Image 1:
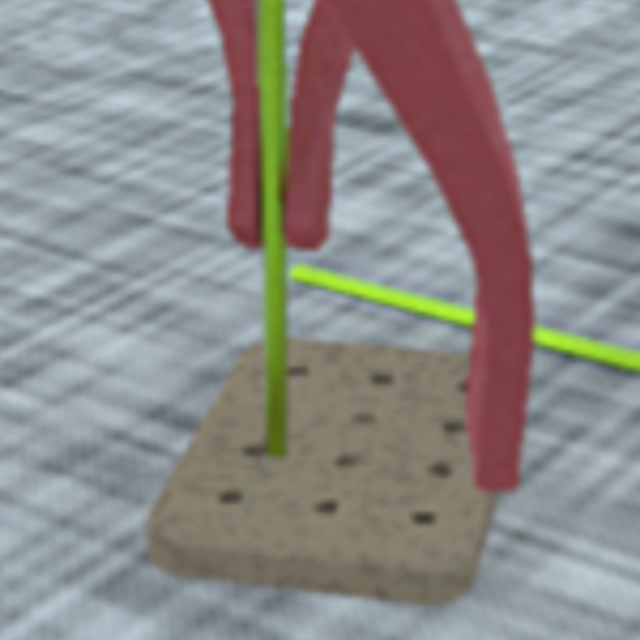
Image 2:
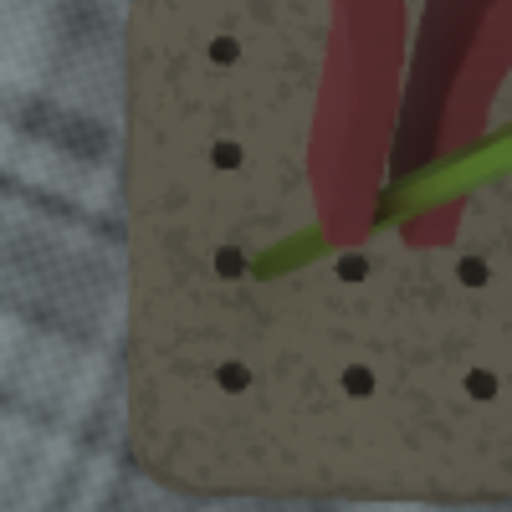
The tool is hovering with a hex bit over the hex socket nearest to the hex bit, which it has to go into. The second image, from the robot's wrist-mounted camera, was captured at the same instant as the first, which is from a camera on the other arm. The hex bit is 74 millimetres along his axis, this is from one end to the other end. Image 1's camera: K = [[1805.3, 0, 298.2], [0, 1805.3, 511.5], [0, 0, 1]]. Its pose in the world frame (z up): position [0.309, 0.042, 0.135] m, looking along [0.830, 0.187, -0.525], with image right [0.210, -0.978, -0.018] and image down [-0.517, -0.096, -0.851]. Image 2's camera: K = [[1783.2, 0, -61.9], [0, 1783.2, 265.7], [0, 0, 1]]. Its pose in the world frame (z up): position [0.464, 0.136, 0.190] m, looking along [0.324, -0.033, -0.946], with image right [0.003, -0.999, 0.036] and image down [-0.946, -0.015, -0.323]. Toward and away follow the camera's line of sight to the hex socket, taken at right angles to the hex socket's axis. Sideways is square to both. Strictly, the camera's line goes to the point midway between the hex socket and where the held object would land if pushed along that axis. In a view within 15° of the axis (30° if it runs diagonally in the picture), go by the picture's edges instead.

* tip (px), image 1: [277, 452]
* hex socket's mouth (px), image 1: [255, 450]
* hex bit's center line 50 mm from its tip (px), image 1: [273, 151]
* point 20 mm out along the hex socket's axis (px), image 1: [250, 325]
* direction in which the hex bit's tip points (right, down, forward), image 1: [0.00, 0.73, 0.69]
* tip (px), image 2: [262, 267]
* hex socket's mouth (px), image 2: [230, 262]
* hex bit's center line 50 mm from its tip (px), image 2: [428, 187]
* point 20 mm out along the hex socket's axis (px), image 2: [268, 197]
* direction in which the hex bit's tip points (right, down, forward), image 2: [-0.09, 0.13, 0.99]
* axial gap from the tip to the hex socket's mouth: 0.4 mm
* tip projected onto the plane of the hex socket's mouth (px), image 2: [261, 268]
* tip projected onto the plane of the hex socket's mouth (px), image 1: [277, 455]
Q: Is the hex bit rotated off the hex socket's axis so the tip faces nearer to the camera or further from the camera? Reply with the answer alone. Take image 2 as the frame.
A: further
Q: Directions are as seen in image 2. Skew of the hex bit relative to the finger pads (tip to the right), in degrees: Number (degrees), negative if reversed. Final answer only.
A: -5
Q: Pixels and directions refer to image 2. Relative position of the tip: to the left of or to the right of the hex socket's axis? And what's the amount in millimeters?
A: right, 3.2 mm
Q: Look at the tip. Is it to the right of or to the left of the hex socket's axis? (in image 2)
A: right
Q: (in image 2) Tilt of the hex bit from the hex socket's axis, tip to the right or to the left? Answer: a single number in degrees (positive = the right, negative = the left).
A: -9
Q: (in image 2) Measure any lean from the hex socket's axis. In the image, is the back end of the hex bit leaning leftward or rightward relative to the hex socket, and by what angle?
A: Rightward, 9°
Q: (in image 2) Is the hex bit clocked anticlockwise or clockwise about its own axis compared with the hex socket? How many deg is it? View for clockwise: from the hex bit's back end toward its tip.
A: Can't tell exactly from this view: probably between 30° clockwise and 11° anticlockwise. I'd look again from closer, or from another side.
